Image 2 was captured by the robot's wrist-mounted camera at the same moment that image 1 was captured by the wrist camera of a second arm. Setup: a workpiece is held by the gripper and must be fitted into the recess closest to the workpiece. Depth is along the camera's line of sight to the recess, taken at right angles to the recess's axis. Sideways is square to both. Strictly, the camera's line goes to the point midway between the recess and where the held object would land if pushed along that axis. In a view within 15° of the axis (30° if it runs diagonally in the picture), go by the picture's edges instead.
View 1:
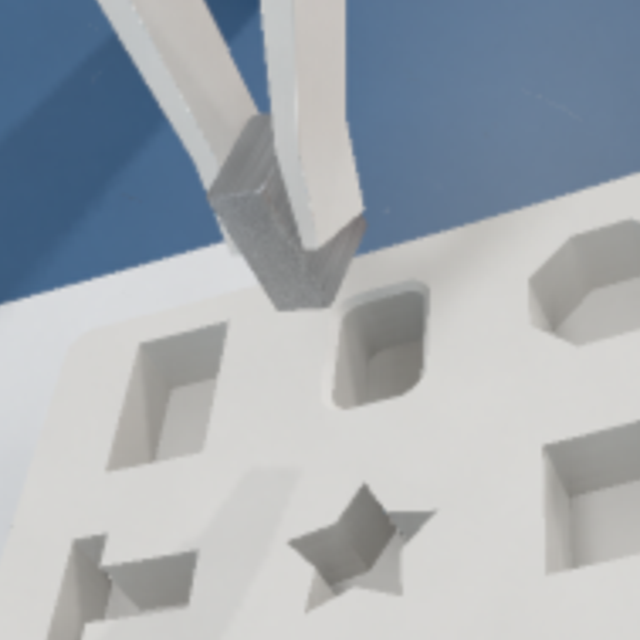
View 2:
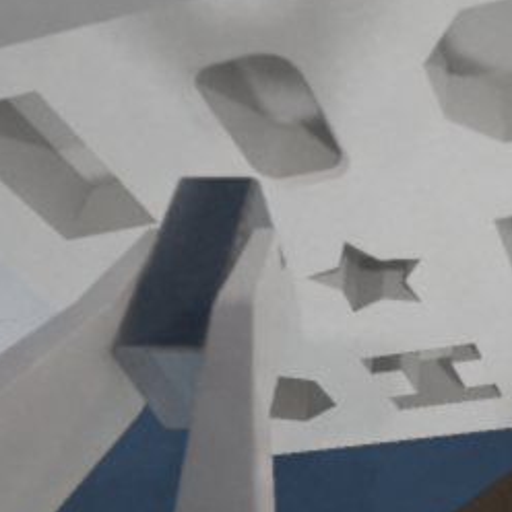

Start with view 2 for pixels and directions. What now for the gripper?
Turn the workpiece 15° counterclockwise, as seen from its tail end. Then slide it straight in.
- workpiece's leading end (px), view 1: (323, 267)
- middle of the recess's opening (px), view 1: (376, 343)
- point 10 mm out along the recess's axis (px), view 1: (360, 315)
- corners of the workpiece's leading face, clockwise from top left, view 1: (316, 229), (367, 224), (330, 308), (277, 311)
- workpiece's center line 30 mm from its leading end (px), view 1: (267, 172)
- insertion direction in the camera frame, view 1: [0.43, 0.78, 0.45]
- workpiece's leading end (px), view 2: (235, 222)
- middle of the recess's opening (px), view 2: (270, 127)
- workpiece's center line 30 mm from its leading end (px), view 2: (193, 359)
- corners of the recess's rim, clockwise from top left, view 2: (181, 78), (281, 54), (348, 171), (261, 188)
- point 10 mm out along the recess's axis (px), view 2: (261, 158)
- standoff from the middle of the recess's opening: 27.3 mm
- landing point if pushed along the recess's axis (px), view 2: (263, 130)
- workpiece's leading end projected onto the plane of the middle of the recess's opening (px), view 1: (369, 345)
